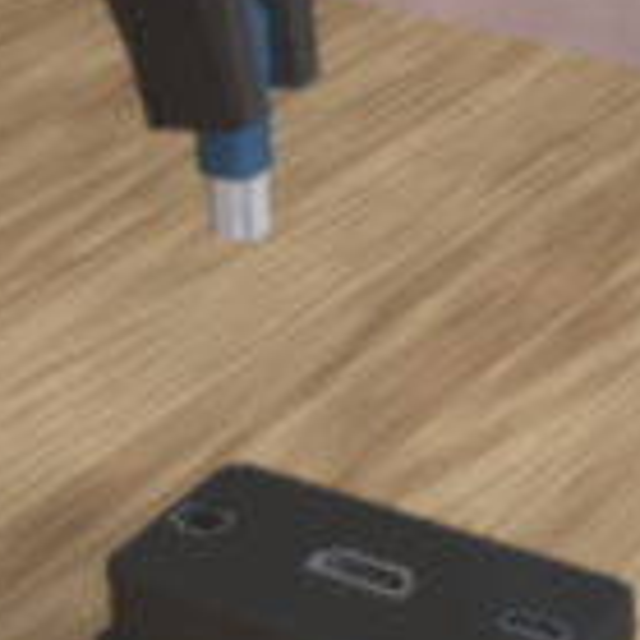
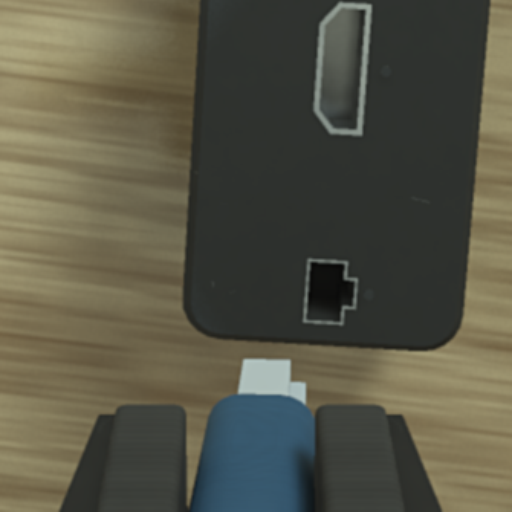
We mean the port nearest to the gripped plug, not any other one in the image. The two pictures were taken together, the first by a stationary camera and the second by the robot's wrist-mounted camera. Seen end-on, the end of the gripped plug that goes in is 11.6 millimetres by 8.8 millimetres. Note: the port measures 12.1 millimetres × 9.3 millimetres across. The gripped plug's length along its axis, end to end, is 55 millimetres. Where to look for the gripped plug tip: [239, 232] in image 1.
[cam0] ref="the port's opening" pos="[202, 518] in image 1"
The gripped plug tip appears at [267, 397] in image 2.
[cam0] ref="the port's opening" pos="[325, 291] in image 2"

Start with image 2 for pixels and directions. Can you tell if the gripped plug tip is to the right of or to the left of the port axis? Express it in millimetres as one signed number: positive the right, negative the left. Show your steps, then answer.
Tip at [267, 397], port at [325, 291]
Gap along the axis ≈ 70.2 mm
Pushed straight in, it lands at [262, 259]
Its miss has a component of 58.8 px to the left
Scale that way ≈ 5.08 px/mm
Offset = 58.8 / 5.08 = 11.6 mm
So: -11.6
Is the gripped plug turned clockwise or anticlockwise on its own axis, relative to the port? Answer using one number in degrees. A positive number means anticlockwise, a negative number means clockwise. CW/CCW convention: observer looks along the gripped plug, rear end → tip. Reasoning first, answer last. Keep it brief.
Across its tip, its midline runs from [236, 396] to [298, 398]
Matched to the port, that would run from [236, 394] to [298, 400]
So it's rolled about 4° anticlockwise
So: 4
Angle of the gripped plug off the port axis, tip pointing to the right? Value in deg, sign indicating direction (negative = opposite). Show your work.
Tip at [267, 397]
20 mm back along its center line: [259, 464]
If it were straight, that would be at [269, 458]
The difference has a component of 10.4 px to the left
At about 7.88 px/mm, that's 10.4 / 7.88 = 1.3 mm
Its rear end leans asin(1.3 / 20) = 4° that way, so its tip points to the right
So: 4
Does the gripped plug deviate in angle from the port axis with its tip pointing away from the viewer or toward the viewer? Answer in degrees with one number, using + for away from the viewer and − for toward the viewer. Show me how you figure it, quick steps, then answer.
If it were straight, the gripped plug would be seen about 22° from end-on
It's seen about 24° from end-on
Its rear end leans 24 - 22 = 2° away from the viewer, so its tip points toward the viewer
So: -2
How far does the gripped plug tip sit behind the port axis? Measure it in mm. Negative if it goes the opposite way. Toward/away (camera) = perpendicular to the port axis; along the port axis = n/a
-7.9
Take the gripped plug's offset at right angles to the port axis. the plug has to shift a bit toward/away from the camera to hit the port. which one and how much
away, 7.9 mm
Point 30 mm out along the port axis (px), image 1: [195, 407]
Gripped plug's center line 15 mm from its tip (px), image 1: [235, 169]
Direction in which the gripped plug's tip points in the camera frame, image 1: [0.02, 0.88, 0.47]
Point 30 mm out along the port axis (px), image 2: [335, 344]
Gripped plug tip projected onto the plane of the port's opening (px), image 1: [253, 499]
